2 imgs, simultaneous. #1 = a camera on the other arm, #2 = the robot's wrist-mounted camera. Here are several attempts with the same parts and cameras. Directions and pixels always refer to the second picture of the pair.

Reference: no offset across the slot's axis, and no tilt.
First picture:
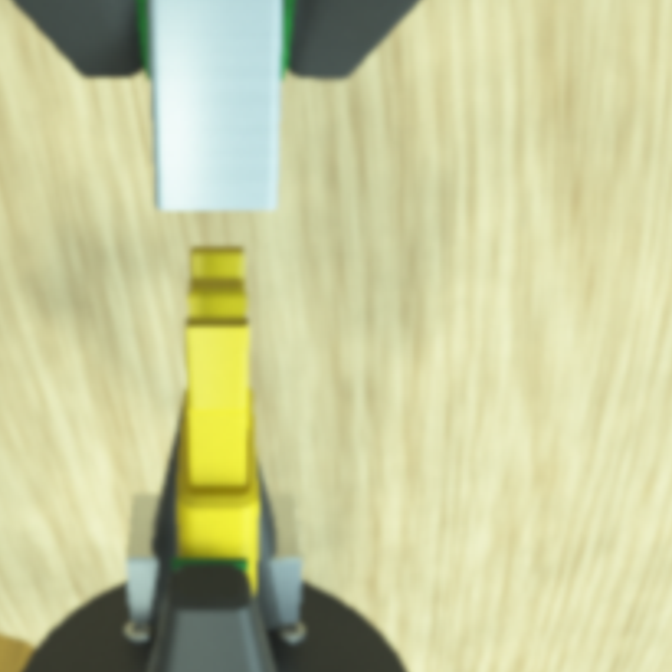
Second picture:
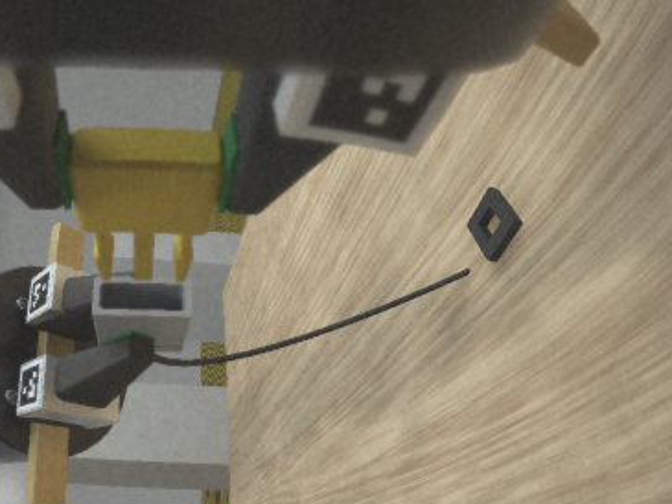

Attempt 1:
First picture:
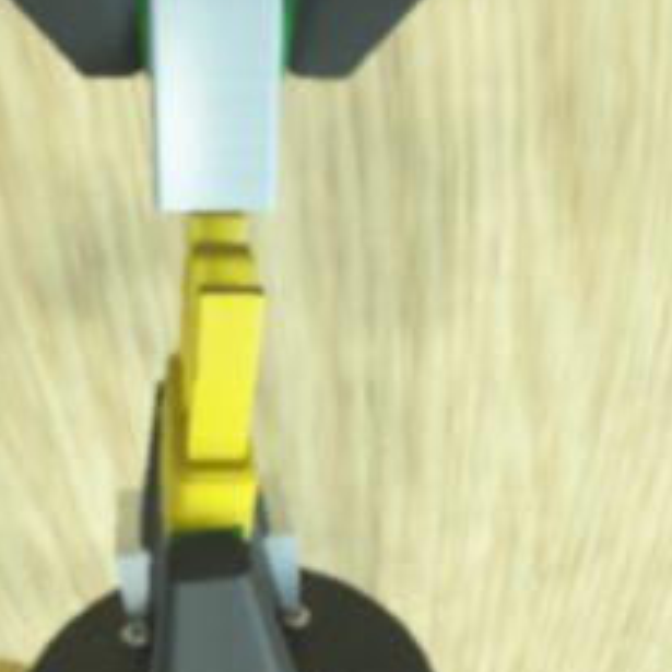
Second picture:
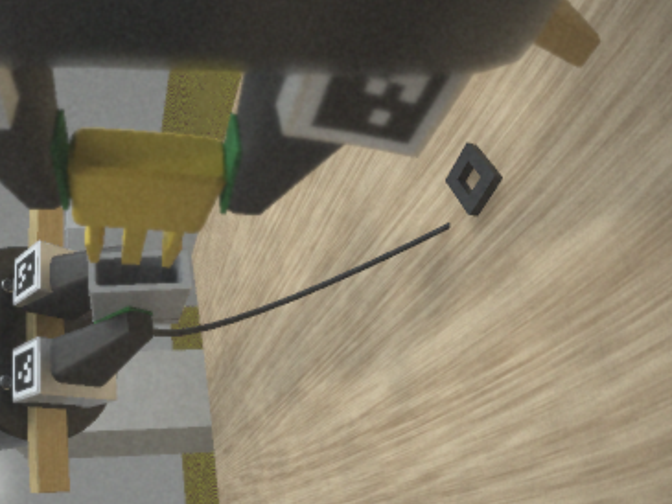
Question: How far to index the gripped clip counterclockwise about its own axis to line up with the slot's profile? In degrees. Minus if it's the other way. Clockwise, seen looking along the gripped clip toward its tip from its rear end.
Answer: 5

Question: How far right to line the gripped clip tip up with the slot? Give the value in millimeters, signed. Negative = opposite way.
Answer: 2

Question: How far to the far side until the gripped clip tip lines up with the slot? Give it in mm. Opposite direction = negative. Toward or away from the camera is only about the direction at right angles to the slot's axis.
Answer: 0

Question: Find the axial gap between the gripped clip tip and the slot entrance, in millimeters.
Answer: 9 mm

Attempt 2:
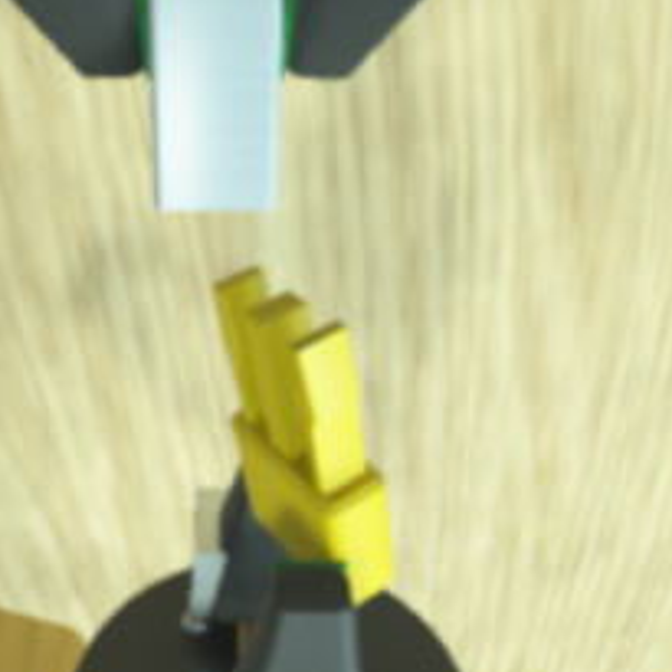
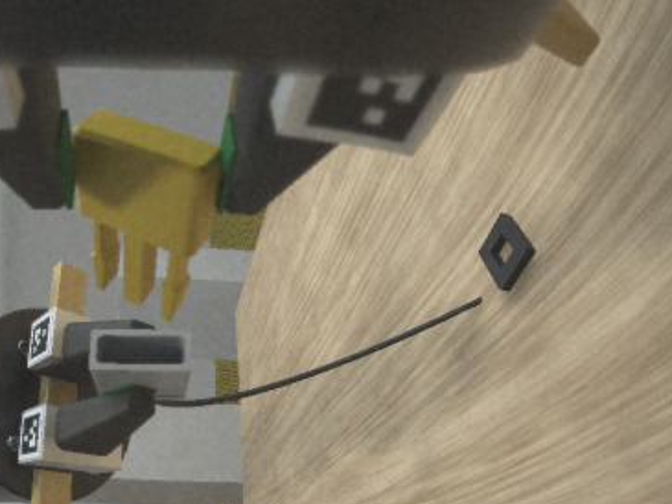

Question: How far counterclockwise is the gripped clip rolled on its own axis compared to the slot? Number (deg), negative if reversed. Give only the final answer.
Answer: -29

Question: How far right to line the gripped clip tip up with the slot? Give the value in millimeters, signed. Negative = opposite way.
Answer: 0

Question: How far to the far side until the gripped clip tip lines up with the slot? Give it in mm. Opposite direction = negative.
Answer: -6

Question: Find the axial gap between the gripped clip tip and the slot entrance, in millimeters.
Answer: 17 mm

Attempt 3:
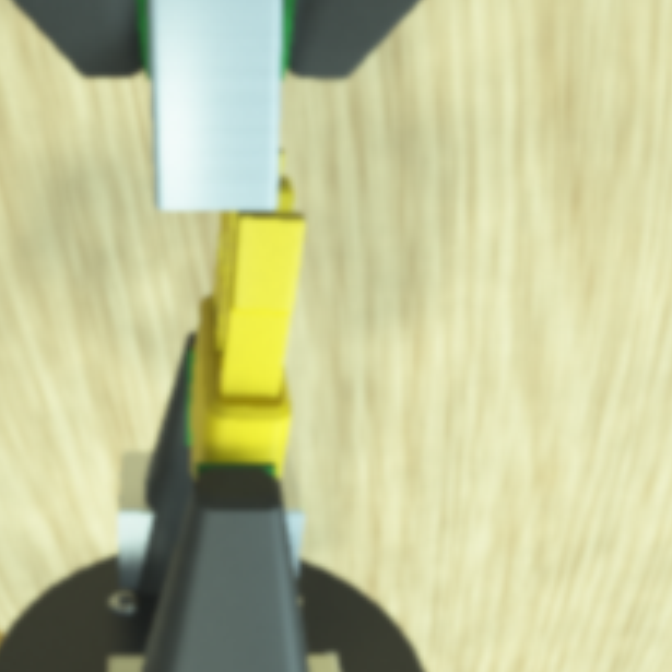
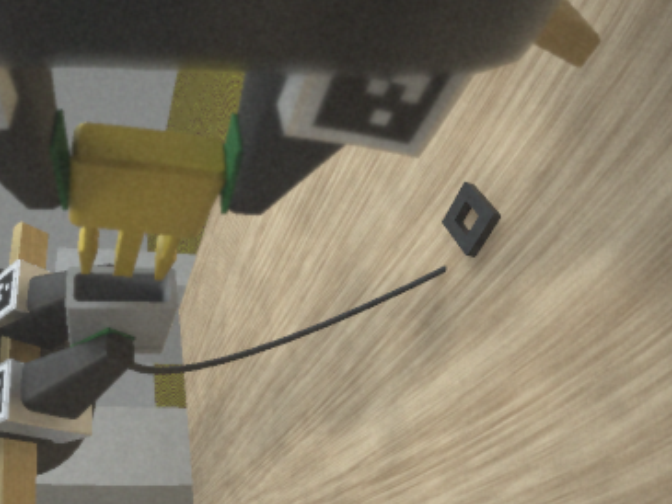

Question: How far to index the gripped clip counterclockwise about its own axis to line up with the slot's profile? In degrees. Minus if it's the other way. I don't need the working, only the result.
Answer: 3

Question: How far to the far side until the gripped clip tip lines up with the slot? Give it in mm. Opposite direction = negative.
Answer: -5

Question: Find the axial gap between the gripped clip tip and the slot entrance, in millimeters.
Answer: 2 mm

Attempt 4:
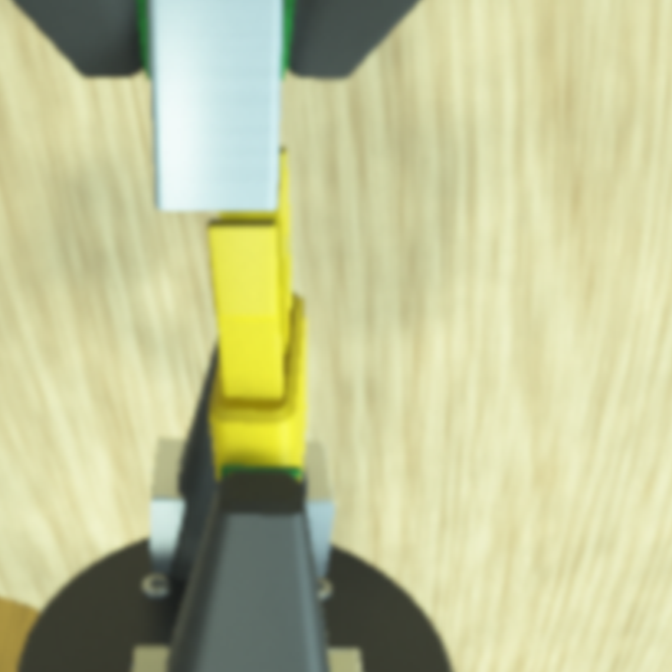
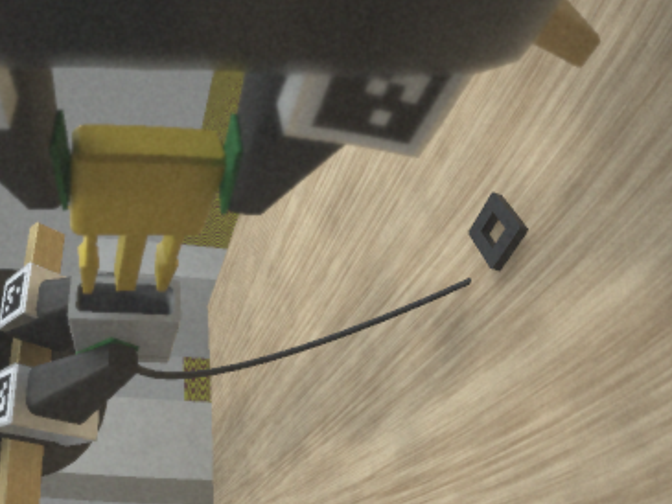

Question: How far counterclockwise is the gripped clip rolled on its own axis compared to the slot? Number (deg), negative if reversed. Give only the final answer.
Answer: 7

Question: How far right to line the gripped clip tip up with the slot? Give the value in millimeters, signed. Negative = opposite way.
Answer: 0

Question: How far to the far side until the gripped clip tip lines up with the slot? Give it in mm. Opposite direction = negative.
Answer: -3

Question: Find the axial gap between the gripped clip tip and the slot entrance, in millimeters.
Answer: 2 mm
